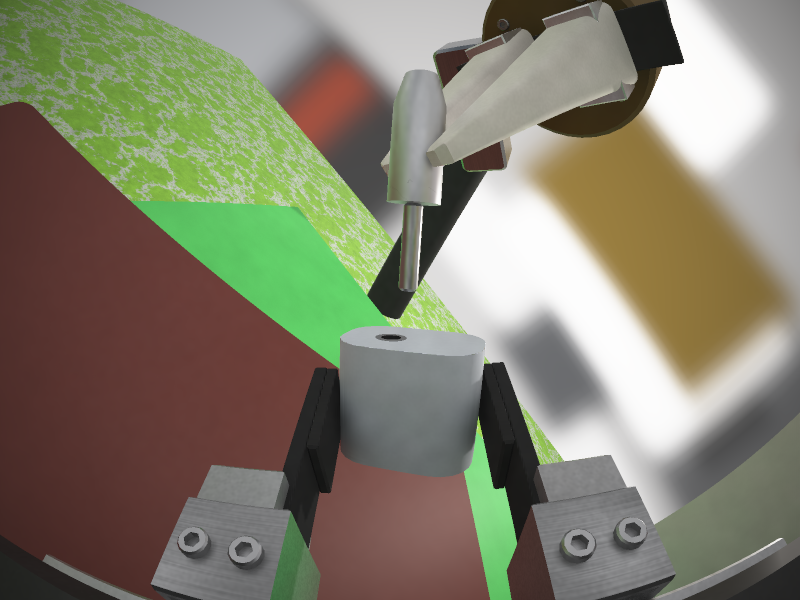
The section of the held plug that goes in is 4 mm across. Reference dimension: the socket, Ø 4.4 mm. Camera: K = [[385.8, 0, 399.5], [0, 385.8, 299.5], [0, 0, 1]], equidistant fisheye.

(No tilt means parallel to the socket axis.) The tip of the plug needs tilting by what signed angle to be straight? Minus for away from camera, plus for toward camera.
+3°

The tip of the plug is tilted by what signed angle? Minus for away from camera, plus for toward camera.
-3°

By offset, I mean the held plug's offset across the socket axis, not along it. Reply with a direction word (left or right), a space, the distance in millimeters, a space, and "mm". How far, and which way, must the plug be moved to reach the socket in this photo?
left 3.1 mm

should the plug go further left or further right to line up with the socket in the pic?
further left

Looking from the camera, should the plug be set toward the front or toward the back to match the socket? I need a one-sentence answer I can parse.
It should be set toward the back.
